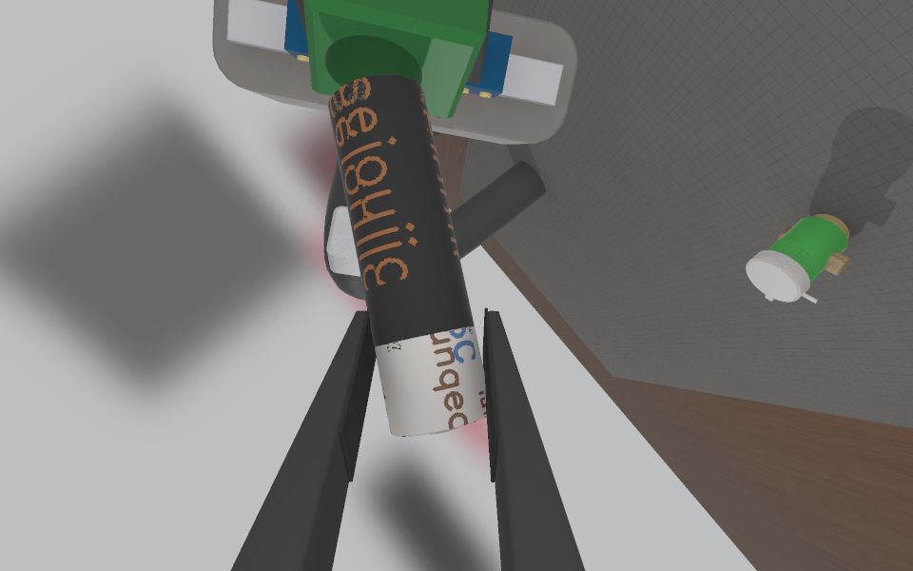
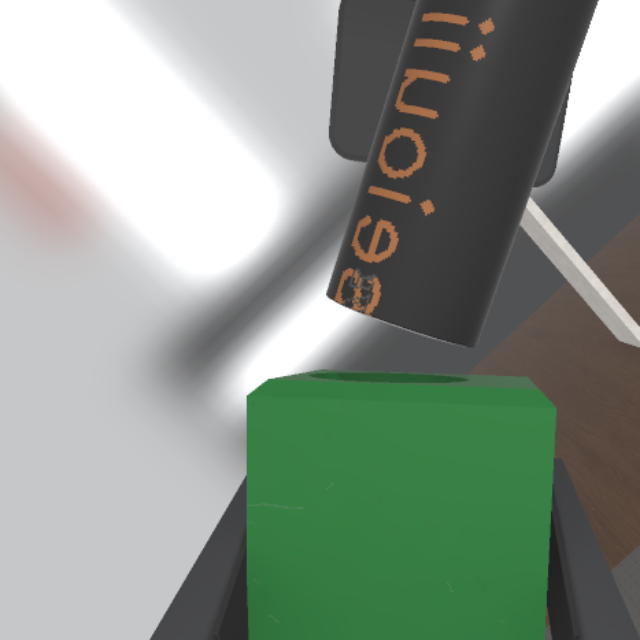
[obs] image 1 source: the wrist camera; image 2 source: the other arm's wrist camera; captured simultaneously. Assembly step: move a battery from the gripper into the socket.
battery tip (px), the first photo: (376, 101)
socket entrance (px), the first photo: (374, 71)
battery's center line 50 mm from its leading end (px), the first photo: (422, 326)
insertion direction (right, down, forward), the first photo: [0.08, -0.97, 0.22]
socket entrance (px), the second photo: (389, 377)
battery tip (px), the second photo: (401, 322)
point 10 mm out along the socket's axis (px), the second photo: (391, 302)
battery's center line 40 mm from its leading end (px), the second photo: (503, 14)
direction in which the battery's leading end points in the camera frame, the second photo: [-0.33, 0.93, 0.17]
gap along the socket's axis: 7 mm
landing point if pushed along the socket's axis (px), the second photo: (400, 377)
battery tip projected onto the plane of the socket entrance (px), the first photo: (380, 71)
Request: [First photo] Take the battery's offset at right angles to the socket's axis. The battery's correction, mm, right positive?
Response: -1 mm
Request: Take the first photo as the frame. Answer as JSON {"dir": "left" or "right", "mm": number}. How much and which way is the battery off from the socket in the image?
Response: {"dir": "right", "mm": 1}
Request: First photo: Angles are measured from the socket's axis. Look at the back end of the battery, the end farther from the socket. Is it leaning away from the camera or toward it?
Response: Away
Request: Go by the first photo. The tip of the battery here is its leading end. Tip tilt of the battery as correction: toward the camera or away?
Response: As correction, the tip should be tilted 3° away from the camera.
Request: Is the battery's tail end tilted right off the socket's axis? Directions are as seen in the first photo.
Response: yes
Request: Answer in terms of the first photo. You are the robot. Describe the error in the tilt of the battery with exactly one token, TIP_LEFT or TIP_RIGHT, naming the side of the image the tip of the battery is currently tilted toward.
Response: TIP_LEFT
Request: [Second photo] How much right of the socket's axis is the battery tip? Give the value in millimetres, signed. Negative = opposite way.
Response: 1
